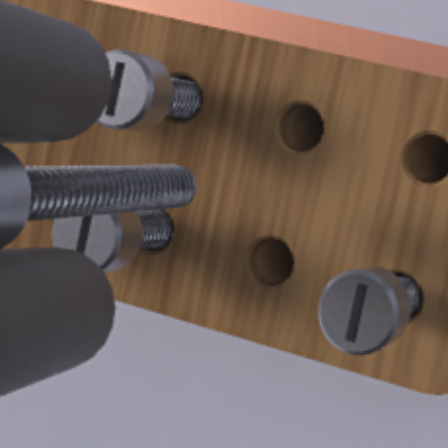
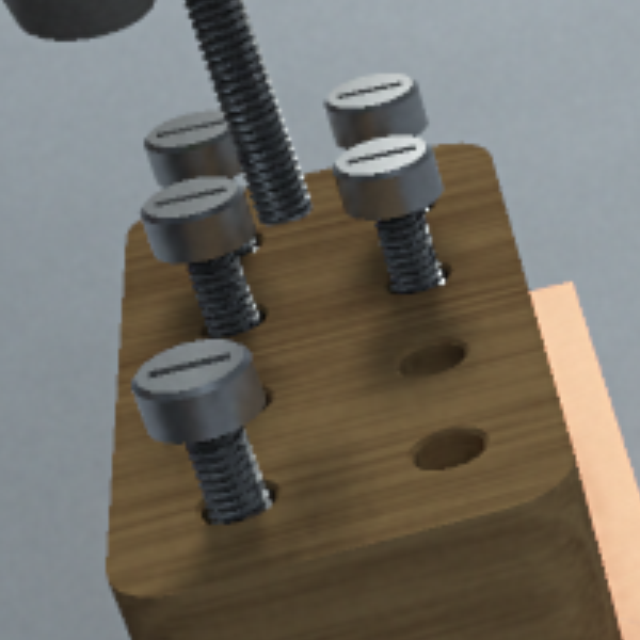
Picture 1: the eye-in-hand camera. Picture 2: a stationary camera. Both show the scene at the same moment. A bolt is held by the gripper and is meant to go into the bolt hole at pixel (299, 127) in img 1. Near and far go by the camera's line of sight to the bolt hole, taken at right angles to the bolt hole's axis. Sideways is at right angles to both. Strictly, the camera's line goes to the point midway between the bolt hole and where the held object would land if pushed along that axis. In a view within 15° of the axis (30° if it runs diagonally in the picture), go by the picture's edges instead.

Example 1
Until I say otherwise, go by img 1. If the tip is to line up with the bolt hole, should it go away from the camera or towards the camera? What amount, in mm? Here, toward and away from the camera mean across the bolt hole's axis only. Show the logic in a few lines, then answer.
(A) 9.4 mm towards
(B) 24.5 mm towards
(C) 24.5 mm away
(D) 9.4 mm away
Img 1: tip at (178,186), bolt hole at (299,127)
Img 2: tip at (286,214), bolt hole at (431,357)
Let g be the gap along the axis, d the offset away from img 1's camera, and s the offset downward in img 1
s ≈ 9.2 mm
In img 1 it looks 15.2 mm out along the axis: 0.43 g + 0.9 d - 0.07 s = 15.2
In img 2 it looks 18.9 mm out along the axis: 0.89 g + 0.45 d - 0.06 s = 18.9
Solving: g = 17.1 mm, d = 9.4 mm
=> A
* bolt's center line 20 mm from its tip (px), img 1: (81,191)
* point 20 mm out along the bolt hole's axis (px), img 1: (233,119)
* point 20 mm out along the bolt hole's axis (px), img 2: (384,195)
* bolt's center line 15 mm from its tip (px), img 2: (243,88)
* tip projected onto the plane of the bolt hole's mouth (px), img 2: (328,351)
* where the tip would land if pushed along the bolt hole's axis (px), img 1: (241,185)

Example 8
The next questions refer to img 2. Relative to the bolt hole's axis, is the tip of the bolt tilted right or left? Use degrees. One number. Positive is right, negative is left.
1

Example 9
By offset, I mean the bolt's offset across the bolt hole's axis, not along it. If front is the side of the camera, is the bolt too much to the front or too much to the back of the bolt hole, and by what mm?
Too much to the back, 8.1 mm.
